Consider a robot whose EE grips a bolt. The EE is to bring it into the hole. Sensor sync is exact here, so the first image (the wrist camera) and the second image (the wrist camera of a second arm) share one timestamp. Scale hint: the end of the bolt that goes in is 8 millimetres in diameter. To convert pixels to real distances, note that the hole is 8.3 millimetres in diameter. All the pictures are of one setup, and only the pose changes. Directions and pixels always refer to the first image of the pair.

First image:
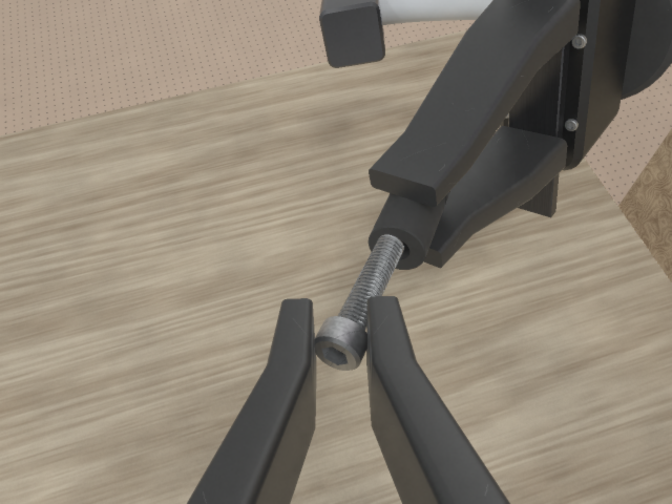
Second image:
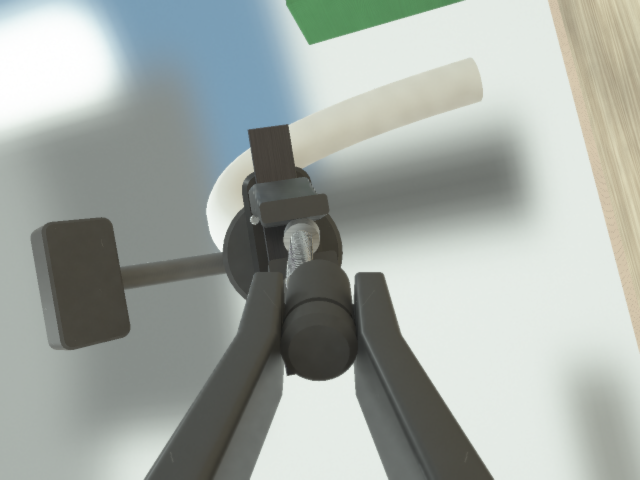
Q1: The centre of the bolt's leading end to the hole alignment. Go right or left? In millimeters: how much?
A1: right, 2 mm

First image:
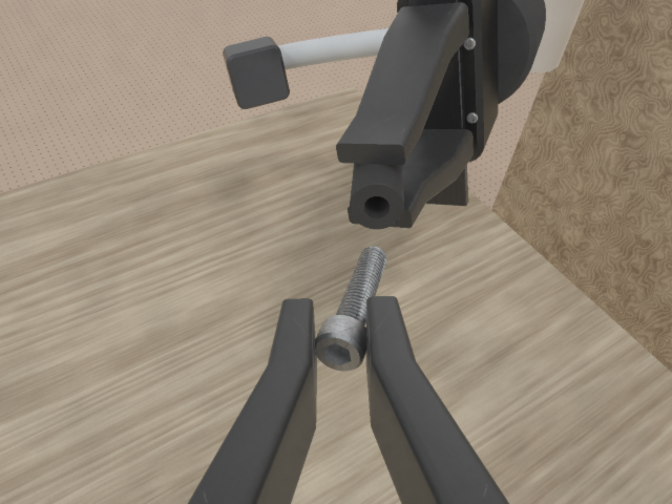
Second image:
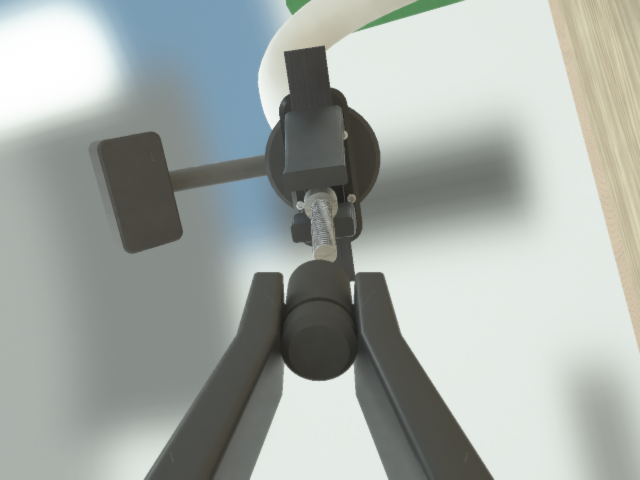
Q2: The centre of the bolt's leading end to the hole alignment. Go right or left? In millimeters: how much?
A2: 0 mm

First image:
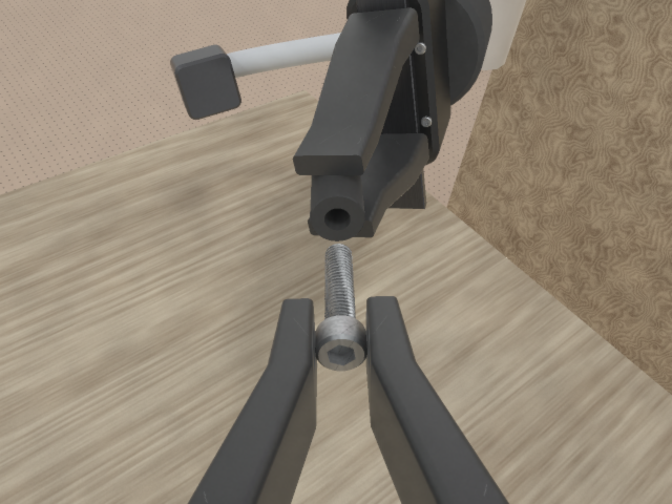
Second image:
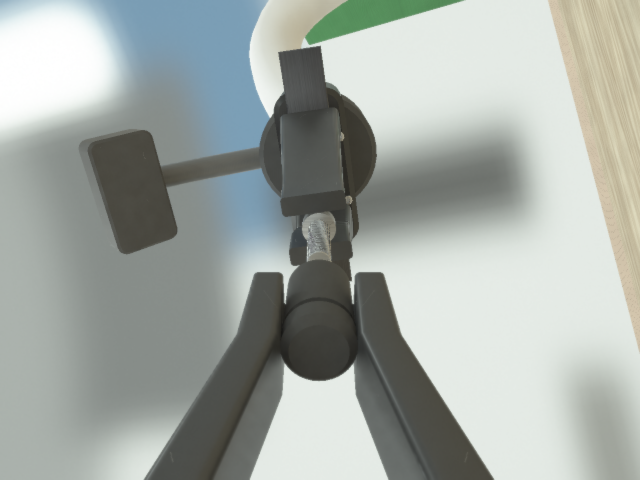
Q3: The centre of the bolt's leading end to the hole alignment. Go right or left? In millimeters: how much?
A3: 0 mm

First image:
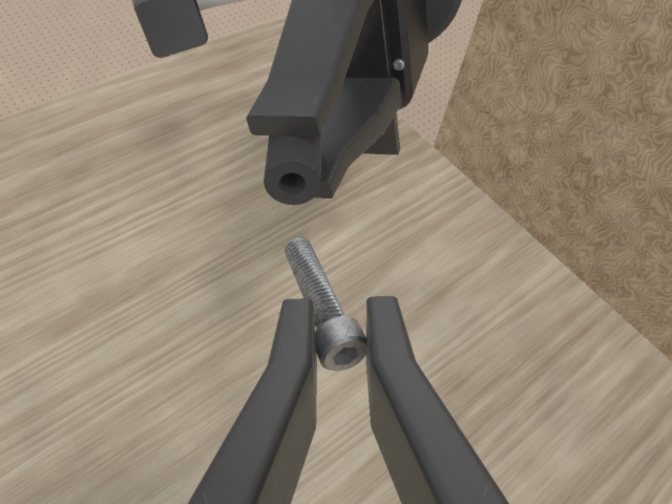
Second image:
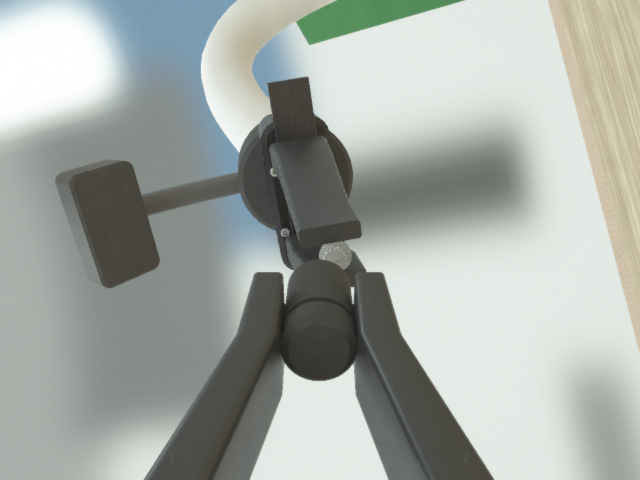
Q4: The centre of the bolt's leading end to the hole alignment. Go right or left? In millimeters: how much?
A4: left, 2 mm

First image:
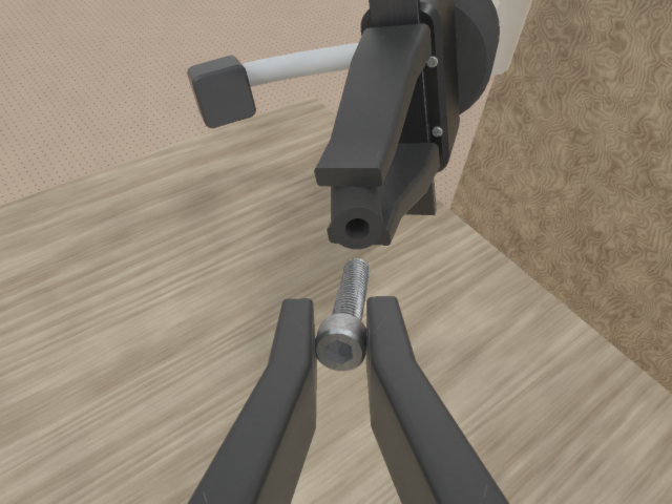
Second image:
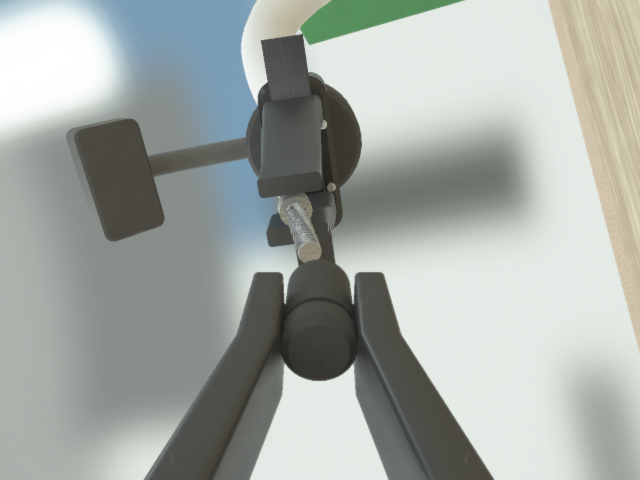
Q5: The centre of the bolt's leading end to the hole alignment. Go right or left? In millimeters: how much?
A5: right, 1 mm
